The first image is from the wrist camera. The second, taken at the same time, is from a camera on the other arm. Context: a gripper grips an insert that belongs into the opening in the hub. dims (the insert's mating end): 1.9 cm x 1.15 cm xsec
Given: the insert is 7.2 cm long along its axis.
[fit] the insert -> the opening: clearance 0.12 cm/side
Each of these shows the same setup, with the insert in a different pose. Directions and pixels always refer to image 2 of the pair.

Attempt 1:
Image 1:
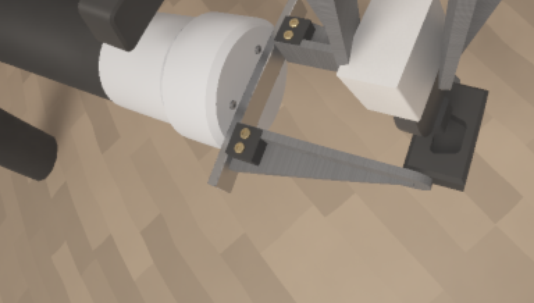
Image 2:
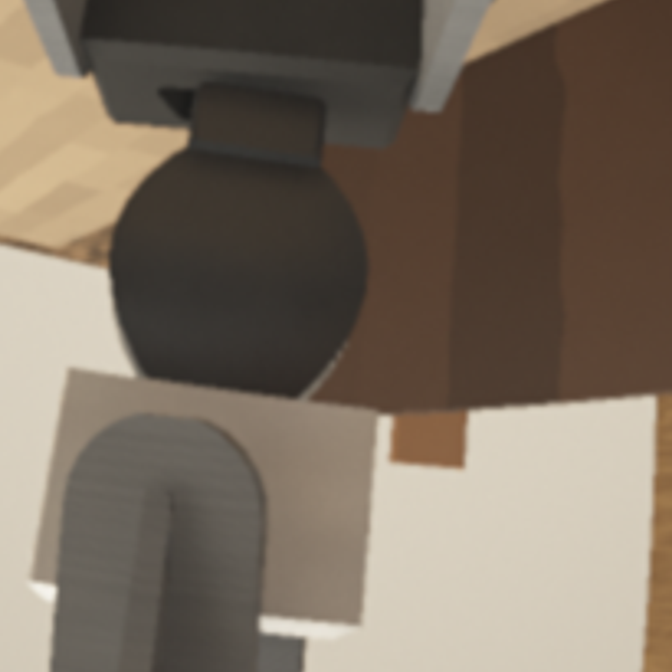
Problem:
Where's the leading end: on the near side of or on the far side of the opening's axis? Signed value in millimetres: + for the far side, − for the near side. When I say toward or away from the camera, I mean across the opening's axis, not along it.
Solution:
-7.2
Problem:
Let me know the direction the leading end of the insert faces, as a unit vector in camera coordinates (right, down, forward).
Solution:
[0.10, -0.86, 0.51]

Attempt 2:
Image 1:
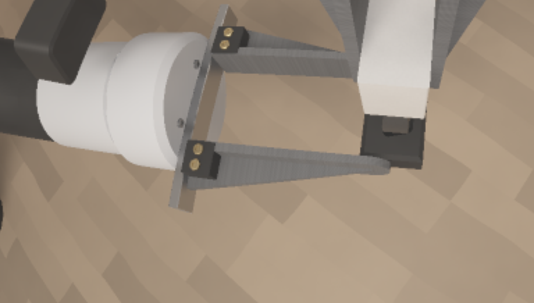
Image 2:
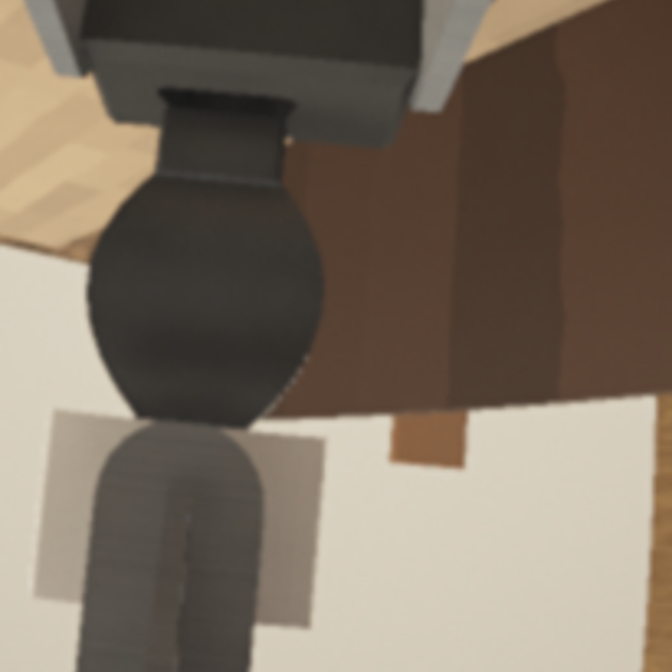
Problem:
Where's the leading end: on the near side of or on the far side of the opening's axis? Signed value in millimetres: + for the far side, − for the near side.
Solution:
0.0
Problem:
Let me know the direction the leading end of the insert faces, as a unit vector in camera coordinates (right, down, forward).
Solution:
[0.09, -0.94, 0.32]

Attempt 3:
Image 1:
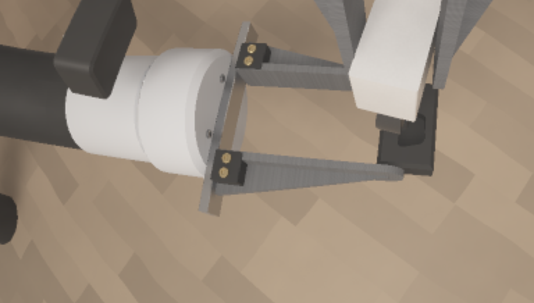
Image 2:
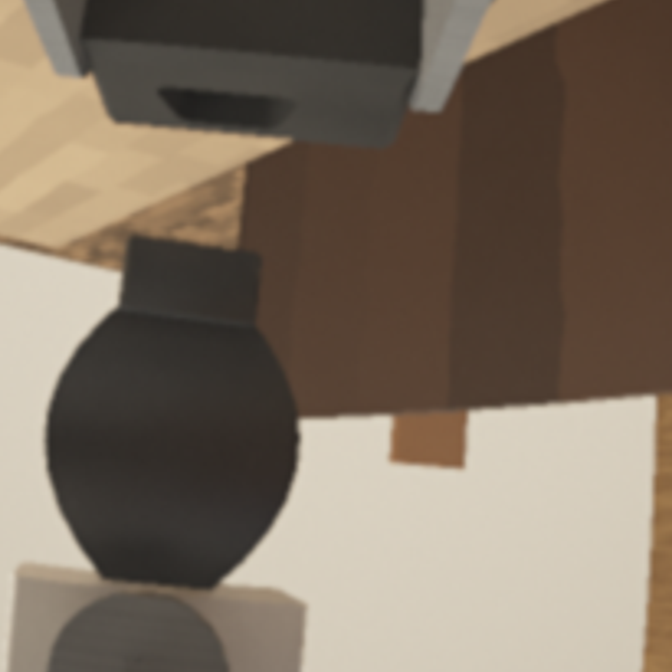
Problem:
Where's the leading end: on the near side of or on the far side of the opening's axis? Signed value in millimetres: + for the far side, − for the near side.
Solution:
-6.4
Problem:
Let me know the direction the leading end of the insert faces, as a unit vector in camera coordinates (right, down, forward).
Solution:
[0.09, -0.94, 0.32]

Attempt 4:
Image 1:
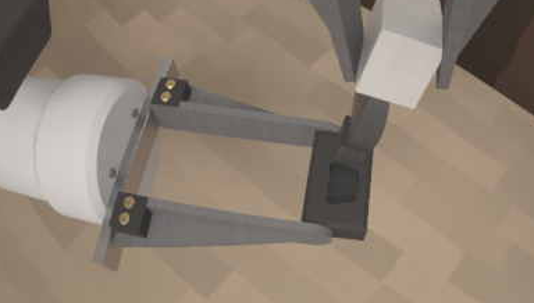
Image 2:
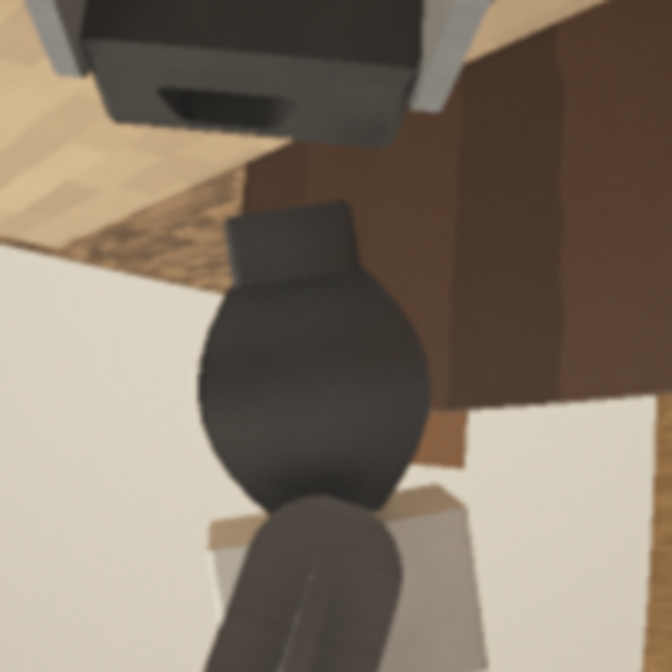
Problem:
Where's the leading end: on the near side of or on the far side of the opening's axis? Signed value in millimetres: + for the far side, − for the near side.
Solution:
0.3
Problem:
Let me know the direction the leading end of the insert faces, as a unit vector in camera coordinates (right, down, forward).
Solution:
[-0.15, -0.98, 0.13]

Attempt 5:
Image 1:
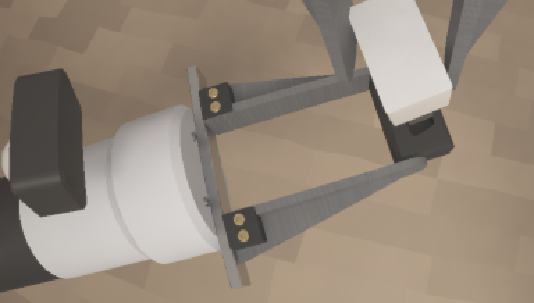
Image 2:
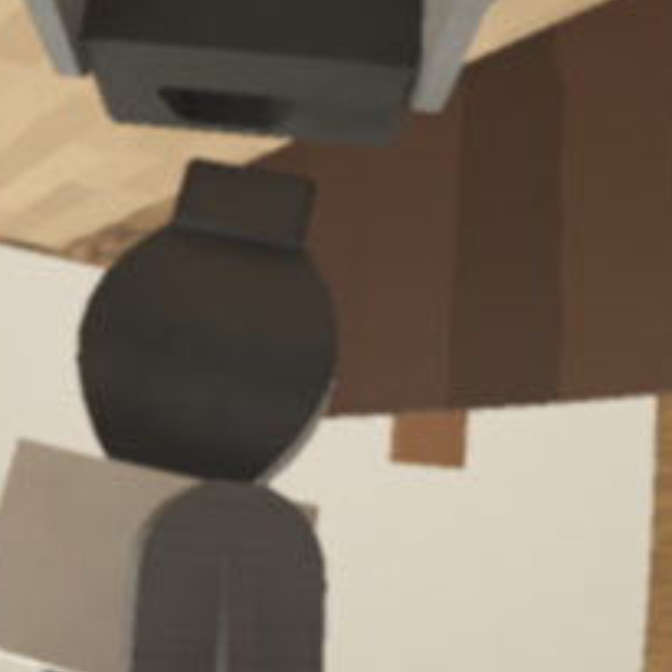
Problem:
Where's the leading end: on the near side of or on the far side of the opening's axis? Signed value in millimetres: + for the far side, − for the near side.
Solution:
-4.6
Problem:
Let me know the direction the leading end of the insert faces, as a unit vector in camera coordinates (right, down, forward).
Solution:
[0.20, -0.83, 0.52]

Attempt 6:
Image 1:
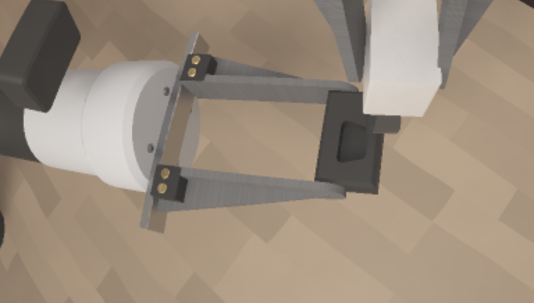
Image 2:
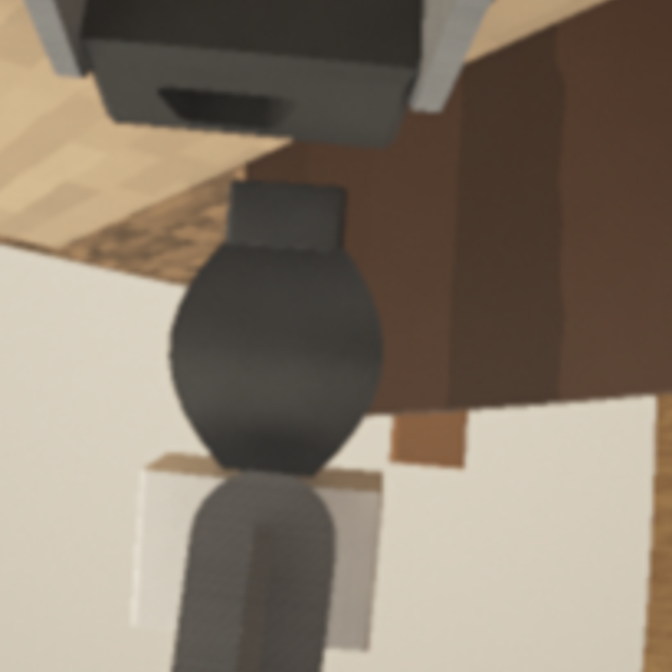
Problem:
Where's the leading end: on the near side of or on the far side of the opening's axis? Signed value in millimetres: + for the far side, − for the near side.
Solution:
11.4
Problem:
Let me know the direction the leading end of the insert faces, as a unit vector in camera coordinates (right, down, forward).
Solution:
[0.08, -0.99, 0.13]
